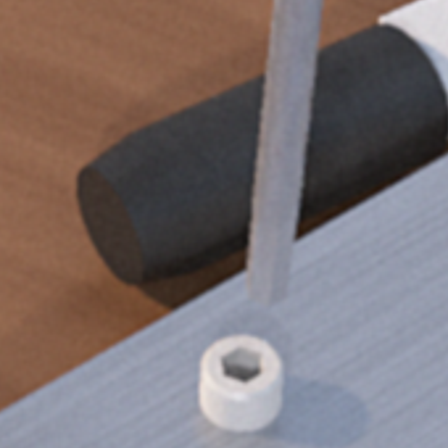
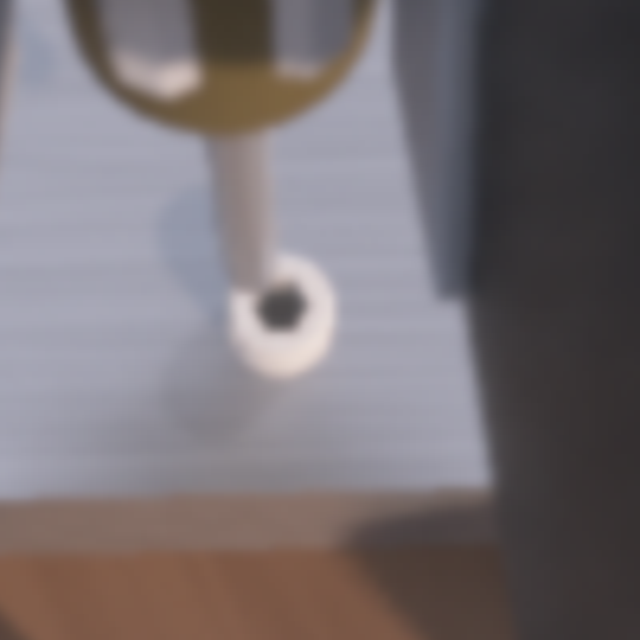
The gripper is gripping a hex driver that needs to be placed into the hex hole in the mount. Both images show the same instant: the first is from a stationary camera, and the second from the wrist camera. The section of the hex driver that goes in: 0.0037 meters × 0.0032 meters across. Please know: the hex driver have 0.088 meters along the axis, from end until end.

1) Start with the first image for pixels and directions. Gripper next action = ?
Tilt the hex driver's back end 2 degrees left, pivoting on its tip. Move the hex driver 2 mm left and 1 mm towards the camera. Then guide it straight in.
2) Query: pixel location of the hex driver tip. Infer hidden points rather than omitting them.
(266, 291)
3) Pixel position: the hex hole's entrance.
(242, 364)
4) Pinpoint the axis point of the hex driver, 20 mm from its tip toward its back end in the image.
(285, 122)
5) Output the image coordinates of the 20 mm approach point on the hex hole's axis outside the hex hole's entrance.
(250, 202)
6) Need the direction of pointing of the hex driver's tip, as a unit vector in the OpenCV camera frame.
[-0.08, 0.78, 0.62]
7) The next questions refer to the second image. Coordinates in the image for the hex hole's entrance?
(280, 304)
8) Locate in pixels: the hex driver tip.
(250, 269)
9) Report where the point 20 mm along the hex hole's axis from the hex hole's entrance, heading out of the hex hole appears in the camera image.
(284, 218)
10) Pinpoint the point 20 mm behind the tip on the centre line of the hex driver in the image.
(240, 167)
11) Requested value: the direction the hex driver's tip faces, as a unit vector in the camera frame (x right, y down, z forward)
[0.04, 0.48, 0.88]
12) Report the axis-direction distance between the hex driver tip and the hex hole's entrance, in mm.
8
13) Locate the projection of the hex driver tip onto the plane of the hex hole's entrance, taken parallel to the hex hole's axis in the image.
(250, 302)
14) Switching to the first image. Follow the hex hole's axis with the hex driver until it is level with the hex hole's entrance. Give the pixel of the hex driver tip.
(262, 355)
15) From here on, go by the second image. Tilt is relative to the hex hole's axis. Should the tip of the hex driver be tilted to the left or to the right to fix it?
The tip should be tilted to the left.
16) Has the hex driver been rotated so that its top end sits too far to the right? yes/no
no
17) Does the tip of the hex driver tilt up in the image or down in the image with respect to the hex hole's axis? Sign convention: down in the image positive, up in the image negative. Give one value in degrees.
1
